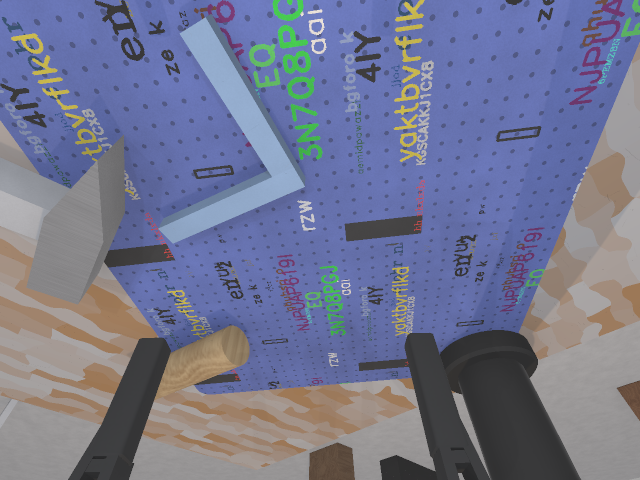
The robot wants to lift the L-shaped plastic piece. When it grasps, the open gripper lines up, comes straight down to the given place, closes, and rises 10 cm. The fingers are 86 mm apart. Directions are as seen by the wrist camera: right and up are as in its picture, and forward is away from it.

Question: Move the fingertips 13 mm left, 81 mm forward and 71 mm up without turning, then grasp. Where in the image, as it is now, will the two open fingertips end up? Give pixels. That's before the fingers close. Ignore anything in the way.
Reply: (206, 184) and (349, 182)

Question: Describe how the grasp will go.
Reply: It's held firmly, and lifts cleanly.

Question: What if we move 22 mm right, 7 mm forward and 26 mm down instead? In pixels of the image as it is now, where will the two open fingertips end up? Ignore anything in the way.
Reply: (233, 407) and (457, 402)

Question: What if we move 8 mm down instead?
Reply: (168, 365) and (405, 360)

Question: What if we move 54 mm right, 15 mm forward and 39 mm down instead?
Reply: (318, 430) and (529, 426)
